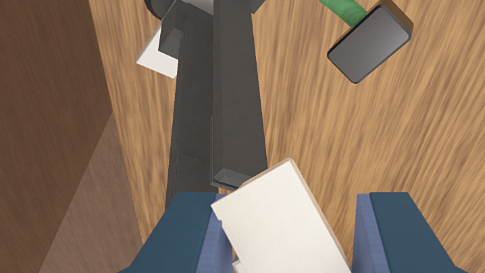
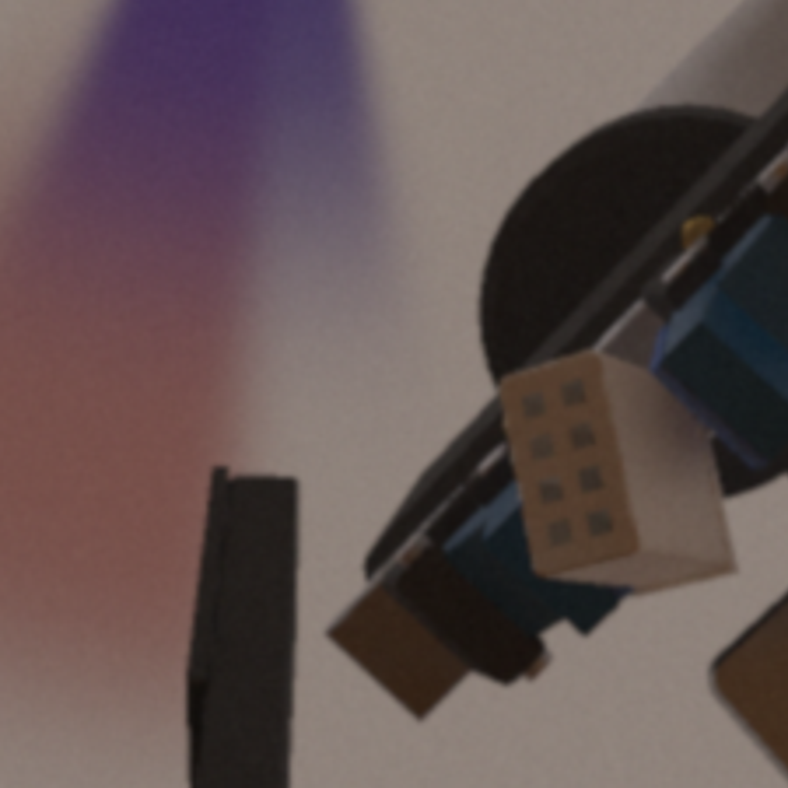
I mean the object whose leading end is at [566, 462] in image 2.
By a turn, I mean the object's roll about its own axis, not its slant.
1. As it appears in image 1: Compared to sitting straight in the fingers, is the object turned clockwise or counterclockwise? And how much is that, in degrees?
Counterclockwise, 29°

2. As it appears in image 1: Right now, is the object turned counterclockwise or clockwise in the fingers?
Counterclockwise

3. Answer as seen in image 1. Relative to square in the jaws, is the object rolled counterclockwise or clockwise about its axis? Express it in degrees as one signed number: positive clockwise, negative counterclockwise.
-29

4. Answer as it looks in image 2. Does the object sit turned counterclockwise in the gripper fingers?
No
